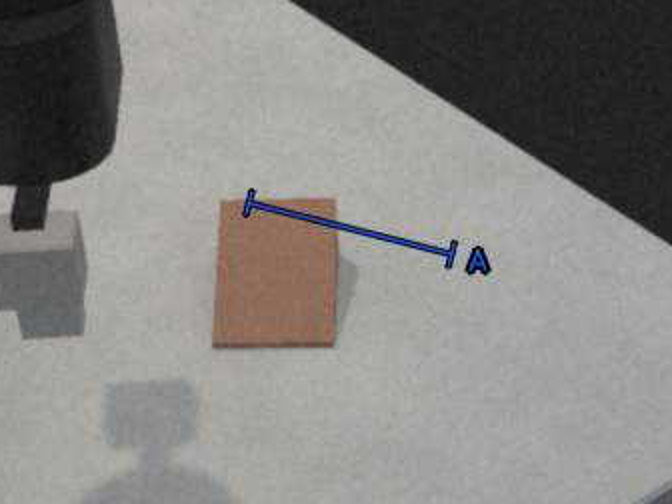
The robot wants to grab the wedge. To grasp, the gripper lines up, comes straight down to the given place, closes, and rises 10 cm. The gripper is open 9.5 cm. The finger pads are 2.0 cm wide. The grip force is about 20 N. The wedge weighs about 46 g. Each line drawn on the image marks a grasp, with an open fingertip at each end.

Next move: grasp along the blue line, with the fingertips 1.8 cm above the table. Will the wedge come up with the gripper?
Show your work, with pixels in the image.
Open fingertips: [248, 203] and [451, 254]
Way in: clear.
The fingers overlap it by 1.1 cm from their tips.
They meet a corner or a slope.
That's too steep for friction to hold.
Answer: No.
